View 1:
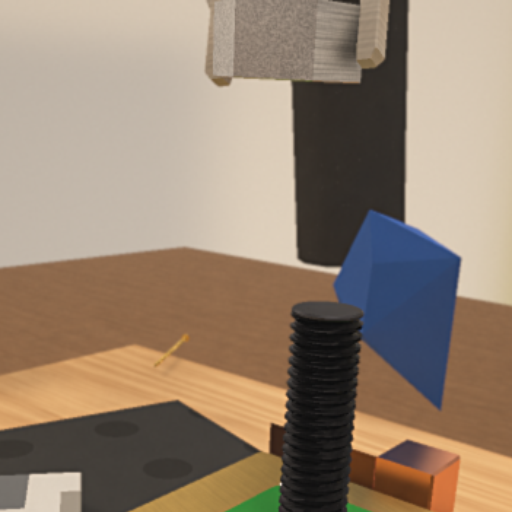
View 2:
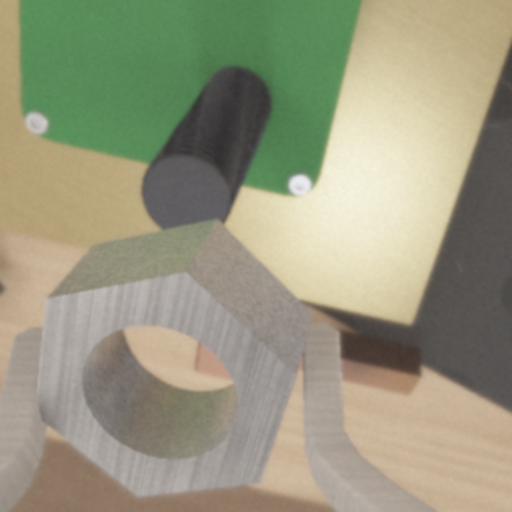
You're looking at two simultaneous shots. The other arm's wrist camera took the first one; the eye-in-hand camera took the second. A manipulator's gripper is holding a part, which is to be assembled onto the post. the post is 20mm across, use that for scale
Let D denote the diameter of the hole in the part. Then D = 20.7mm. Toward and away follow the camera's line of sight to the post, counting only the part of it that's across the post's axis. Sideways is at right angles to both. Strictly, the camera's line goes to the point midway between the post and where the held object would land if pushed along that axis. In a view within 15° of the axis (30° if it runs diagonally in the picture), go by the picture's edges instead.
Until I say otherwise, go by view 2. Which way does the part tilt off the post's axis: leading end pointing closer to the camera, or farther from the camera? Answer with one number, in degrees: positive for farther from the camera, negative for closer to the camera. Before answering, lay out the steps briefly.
If it were straight, the part would be seen about 36° from end-on
It's seen about 33° from end-on
Its rear end leans 36 - 33 = 3° closer to the camera, so its leading end points farther from the camera
Final answer: +3
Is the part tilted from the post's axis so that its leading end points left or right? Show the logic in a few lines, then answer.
Leading end at [191, 331]
10 mm back along its center line: [173, 367]
If it were straight, that would be at [175, 371]
The difference has a component of 3.6 px left
At about 7.38 px/mm, that's 3.6 / 7.38 = 0.5 mm
Its rear end leans asin(0.5 / 10) = 3° that way, so its leading end points right
Final answer: Right
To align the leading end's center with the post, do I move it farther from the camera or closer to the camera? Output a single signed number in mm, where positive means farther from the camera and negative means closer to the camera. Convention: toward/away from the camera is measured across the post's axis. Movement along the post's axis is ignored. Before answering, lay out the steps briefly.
View 2: leading end at [191, 331], post at [185, 199]
View 1: leading end at [285, 79], post at [327, 308]
Let g be the gap along the axis, d the offset away from view 2's camera, and s the offset to the right in view 2
s ≈ 10.6 mm
In view 2 it looks 16.2 mm out along the axis: 0.46 g + 0.89 d - 0.06 s = 16.2
In view 1 it looks 55.3 mm out along the axis: 0.98 g + 0.14 d + 0.16 s = 55.3
Solving: g = 56.1 mm, d = -10.1 mm
Final answer: +10.1
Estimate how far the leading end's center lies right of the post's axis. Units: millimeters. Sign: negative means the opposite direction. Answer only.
+10.6
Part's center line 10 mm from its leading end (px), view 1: [287, 35]
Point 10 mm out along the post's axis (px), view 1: [330, 270]
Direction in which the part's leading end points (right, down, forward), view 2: [0.14, -0.55, 0.83]
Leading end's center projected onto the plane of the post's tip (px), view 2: [250, 182]
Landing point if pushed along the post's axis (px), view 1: [273, 303]
